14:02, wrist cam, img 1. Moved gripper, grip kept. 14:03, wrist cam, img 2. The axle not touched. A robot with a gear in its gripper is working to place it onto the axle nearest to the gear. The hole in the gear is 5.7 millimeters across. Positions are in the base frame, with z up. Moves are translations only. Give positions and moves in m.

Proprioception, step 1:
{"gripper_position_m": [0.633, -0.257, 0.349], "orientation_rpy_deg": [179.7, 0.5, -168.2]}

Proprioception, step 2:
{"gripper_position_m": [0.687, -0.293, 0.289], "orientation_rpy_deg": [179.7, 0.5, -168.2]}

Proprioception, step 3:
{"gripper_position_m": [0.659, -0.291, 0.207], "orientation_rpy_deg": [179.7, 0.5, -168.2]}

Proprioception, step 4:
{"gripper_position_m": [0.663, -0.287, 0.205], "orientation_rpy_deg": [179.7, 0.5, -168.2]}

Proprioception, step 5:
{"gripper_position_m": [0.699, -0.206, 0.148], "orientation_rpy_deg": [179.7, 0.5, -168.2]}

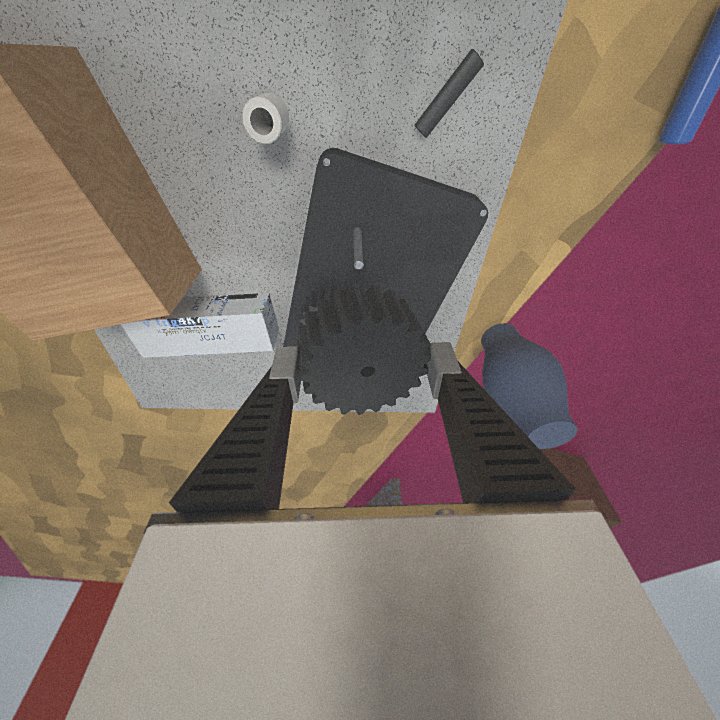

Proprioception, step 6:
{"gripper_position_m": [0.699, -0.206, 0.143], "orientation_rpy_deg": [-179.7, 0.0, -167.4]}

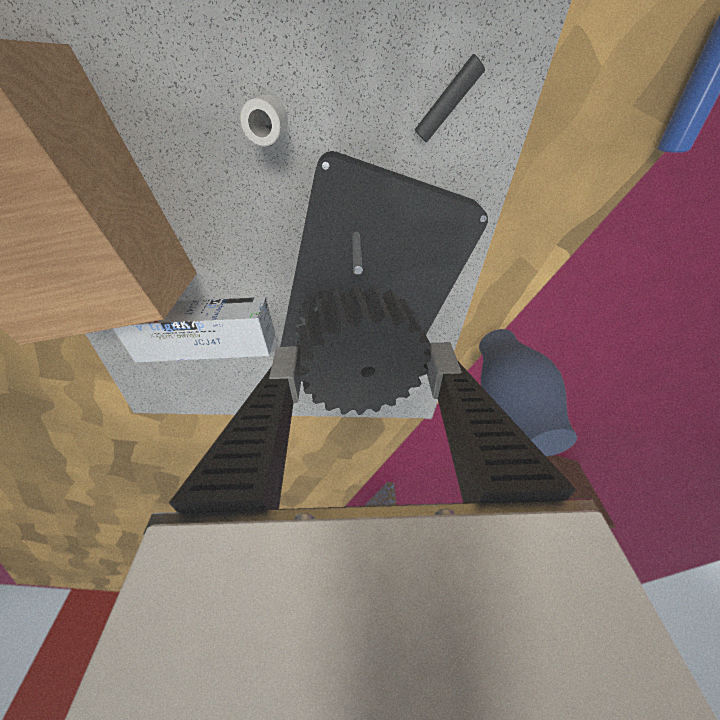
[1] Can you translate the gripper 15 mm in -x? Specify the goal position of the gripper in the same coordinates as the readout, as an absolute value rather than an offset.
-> [0.684, -0.206, 0.143]
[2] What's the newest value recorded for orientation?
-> [-179.7, 0.0, -167.4]
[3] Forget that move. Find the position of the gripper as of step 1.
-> [0.633, -0.257, 0.349]
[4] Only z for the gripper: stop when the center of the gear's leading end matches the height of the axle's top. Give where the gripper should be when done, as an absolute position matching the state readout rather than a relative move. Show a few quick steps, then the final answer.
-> Now at [0.699, -0.206, 0.143]
Move by [0.000, 0.000, -0.059]
x: 0.699 + 0.000 = 0.699
y: -0.206 + 0.000 = -0.206
z: 0.143 - 0.059 = 0.084
Answer: [0.699, -0.206, 0.084]
